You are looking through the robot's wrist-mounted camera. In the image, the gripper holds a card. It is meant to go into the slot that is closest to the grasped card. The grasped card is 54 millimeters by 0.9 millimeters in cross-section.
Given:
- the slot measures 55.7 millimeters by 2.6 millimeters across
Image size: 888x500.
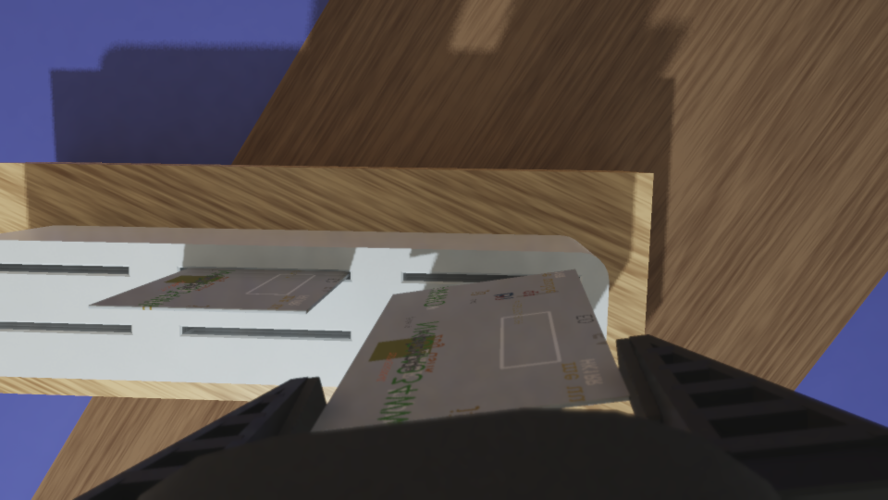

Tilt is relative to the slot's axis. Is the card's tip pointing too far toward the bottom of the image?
No

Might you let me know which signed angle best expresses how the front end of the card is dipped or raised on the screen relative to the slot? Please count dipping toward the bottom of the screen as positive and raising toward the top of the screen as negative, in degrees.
-4.6°

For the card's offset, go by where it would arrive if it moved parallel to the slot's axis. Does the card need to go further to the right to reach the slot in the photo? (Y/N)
Y

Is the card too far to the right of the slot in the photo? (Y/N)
N

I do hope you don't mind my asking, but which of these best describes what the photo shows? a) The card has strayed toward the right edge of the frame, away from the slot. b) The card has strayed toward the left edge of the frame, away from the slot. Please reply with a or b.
b

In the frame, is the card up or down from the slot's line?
It's up from the line in the frame.

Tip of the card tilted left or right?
Right

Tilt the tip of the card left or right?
Left

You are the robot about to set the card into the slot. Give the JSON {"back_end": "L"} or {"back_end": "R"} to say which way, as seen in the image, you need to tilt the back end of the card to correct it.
{"back_end": "R"}

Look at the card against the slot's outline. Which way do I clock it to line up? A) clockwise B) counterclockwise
A
